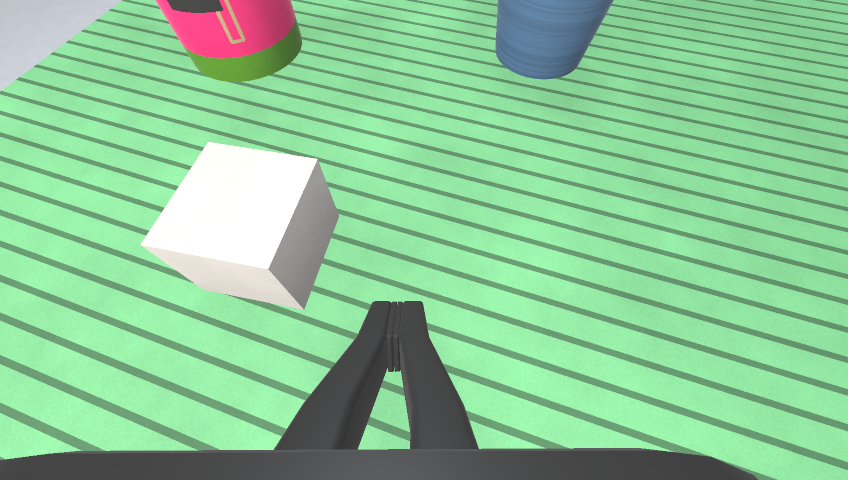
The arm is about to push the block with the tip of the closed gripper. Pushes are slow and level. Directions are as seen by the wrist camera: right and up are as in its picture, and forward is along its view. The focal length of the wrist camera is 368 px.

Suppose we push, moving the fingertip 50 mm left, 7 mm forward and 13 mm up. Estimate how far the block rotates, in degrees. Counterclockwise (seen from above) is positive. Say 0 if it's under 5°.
-29
